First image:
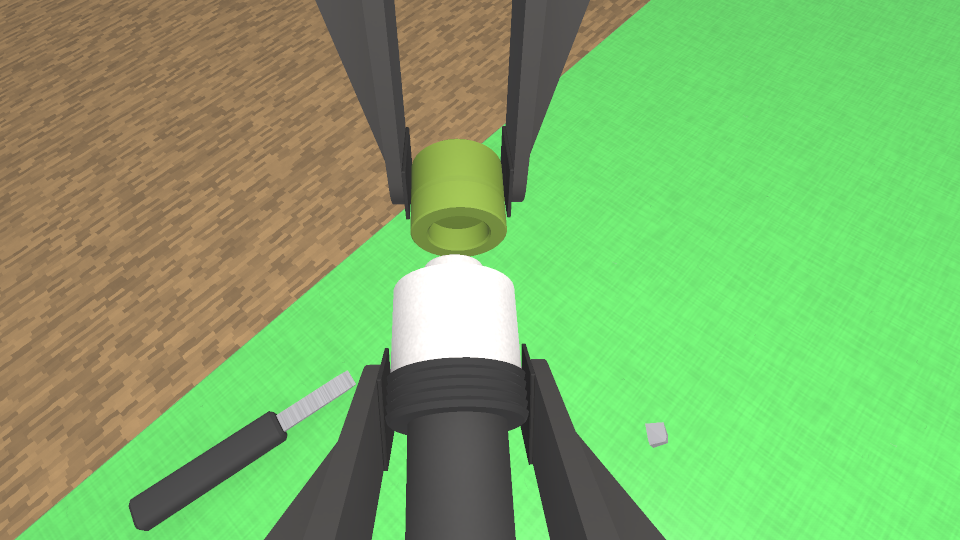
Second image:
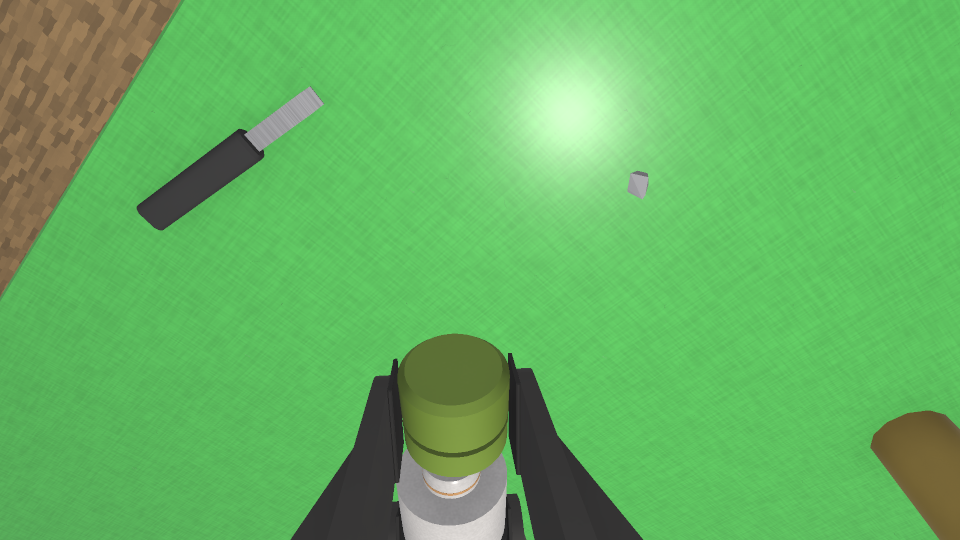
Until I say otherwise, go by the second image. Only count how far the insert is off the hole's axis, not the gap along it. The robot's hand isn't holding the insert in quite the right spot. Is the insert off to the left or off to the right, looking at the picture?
It's off to the left.

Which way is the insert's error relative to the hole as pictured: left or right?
Left

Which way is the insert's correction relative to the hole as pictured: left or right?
Right
